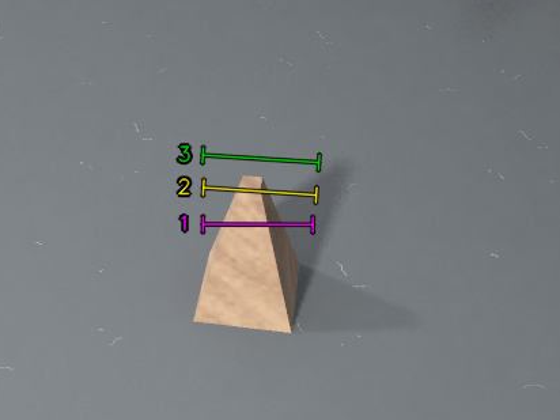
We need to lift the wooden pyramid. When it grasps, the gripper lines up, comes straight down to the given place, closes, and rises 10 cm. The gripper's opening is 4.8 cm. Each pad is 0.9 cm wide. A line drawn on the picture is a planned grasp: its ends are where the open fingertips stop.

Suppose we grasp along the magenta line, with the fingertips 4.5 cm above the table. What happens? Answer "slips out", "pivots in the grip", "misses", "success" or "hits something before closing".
success
